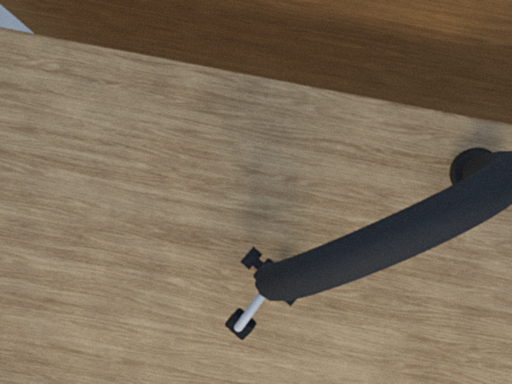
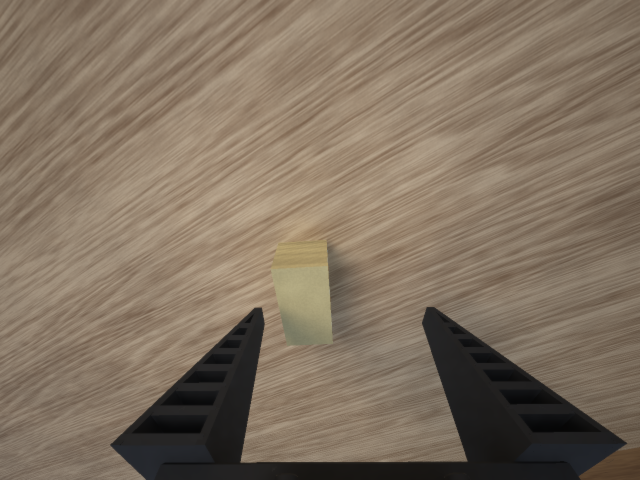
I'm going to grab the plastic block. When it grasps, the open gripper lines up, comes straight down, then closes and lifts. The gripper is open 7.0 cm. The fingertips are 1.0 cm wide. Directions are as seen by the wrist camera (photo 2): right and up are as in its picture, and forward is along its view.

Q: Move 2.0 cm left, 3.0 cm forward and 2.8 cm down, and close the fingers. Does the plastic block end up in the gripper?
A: No

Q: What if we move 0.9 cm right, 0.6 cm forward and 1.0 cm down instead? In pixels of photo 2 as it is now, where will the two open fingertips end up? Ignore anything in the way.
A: (286, 332) and (437, 332)

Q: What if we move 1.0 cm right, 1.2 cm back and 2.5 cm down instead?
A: (282, 391) and (464, 390)
